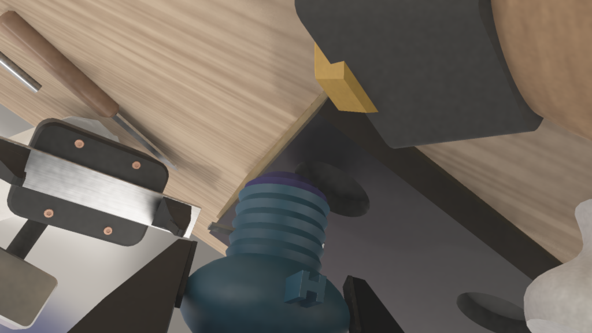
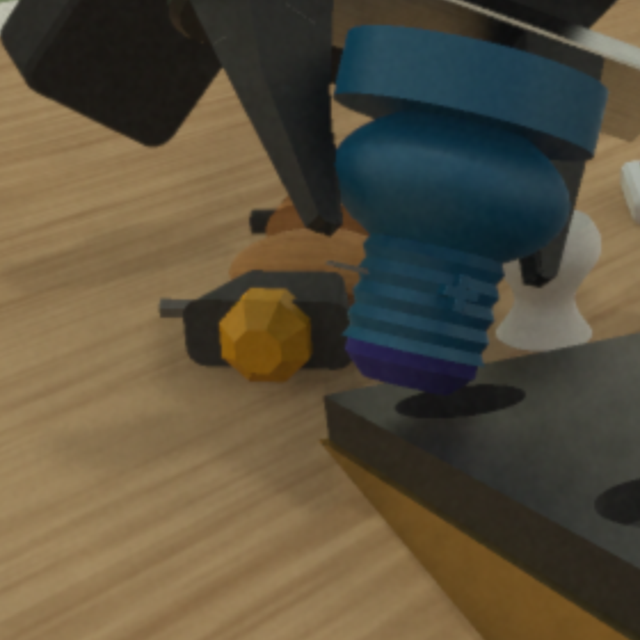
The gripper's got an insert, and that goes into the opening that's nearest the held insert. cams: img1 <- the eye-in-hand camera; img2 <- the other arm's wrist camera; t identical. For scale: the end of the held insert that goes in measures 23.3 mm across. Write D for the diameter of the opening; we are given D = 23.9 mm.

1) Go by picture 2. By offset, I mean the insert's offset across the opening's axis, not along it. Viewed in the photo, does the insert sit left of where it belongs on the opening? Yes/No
Yes

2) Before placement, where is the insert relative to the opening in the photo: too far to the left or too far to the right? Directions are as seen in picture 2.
It's too far to the left.

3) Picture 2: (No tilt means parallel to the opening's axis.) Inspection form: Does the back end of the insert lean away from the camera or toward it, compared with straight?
The back end leans 10° away from the camera.

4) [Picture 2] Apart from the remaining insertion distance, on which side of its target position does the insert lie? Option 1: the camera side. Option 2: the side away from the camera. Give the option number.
1

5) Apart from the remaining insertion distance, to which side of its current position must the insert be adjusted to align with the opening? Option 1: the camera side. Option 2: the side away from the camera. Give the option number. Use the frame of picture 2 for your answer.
2

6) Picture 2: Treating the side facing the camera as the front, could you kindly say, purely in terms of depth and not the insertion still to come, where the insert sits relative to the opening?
In front of it

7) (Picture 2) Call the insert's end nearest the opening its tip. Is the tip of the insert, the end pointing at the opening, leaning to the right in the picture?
No
